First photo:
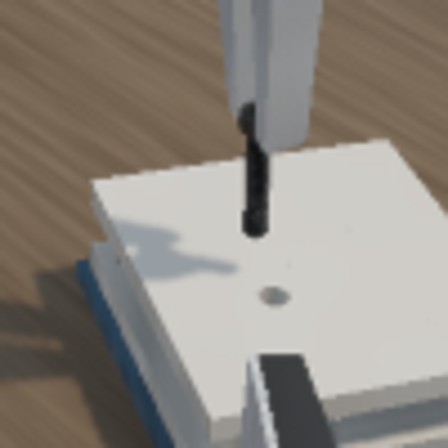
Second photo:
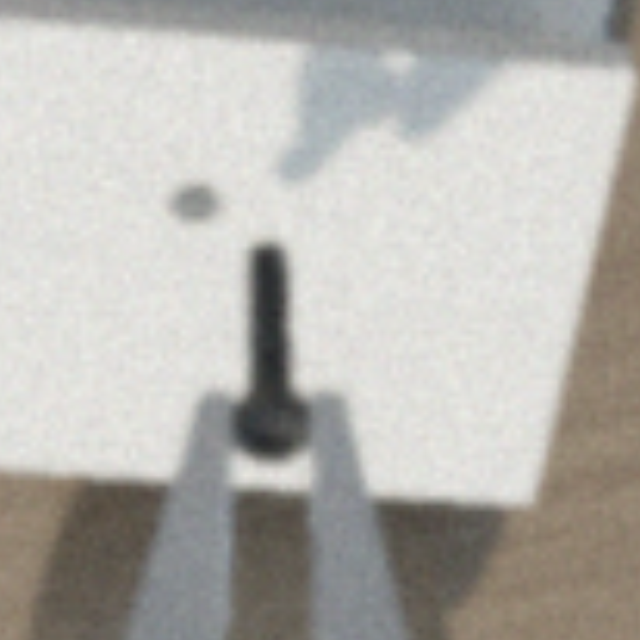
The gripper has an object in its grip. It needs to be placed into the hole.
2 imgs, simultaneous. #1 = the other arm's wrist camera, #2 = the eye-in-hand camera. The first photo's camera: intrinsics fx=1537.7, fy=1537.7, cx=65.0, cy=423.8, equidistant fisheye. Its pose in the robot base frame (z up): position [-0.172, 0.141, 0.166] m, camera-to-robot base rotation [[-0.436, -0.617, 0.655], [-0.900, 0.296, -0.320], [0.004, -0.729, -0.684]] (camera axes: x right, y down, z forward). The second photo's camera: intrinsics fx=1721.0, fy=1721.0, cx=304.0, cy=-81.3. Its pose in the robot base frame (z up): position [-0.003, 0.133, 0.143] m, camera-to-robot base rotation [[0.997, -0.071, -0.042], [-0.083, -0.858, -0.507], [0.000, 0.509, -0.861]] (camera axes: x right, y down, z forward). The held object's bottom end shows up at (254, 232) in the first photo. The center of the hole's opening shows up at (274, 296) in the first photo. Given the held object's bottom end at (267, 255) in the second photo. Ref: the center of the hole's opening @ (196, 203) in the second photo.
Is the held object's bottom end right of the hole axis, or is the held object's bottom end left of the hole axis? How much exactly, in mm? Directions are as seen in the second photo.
Right, 6.6 mm

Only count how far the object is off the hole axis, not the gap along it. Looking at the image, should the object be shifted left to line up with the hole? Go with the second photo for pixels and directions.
Yes

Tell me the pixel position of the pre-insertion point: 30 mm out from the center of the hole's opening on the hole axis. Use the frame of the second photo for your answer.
(174, 461)

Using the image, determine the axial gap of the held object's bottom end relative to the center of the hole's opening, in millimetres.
7.7 mm

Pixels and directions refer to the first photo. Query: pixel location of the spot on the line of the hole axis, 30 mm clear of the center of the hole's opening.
(292, 129)

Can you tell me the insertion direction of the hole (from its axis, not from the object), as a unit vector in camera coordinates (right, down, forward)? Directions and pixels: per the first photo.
[0.00, 0.73, 0.68]

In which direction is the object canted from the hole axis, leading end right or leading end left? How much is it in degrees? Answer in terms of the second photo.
Left, 2°

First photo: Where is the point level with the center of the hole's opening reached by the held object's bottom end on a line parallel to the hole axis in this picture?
(250, 272)

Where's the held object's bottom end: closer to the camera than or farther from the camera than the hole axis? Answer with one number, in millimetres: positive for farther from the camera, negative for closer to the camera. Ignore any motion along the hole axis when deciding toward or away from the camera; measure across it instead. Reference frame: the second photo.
-1.1

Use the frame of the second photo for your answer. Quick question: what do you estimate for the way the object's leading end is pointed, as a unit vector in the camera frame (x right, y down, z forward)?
[-0.04, -0.48, 0.87]

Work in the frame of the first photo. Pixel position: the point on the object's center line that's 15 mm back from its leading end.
(258, 148)

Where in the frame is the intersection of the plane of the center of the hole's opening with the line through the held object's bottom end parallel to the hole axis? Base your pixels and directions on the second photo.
(268, 198)

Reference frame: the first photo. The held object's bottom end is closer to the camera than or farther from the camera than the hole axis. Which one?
Farther

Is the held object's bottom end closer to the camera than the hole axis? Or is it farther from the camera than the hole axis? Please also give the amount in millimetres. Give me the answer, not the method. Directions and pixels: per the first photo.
Farther, 5.4 mm
